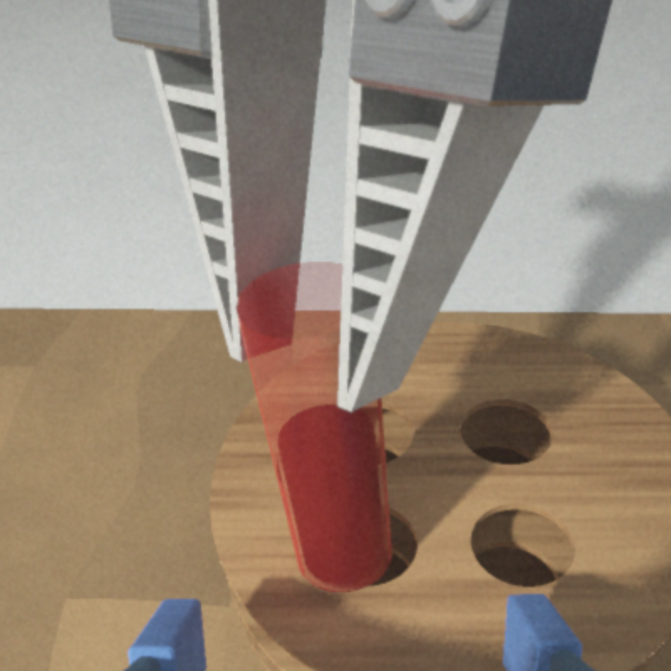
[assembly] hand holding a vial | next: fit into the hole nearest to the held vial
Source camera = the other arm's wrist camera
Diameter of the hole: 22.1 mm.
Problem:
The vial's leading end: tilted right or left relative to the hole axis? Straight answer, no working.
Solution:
right

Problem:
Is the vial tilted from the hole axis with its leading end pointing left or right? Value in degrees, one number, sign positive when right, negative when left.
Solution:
3

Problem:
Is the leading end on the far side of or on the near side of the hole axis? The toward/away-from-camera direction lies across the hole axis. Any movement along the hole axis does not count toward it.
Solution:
near side

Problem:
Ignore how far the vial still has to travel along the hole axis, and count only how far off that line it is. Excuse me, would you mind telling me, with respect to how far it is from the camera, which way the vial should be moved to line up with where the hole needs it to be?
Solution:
Farther from the camera

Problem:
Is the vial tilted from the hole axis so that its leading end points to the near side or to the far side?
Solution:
near side

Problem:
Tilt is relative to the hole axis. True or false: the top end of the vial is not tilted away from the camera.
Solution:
False

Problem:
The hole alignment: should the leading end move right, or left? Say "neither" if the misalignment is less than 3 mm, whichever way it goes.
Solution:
right
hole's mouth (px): (366, 543)
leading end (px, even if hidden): (344, 556)
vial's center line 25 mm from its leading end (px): (331, 472)
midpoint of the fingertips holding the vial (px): (313, 372)
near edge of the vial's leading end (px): (345, 591)
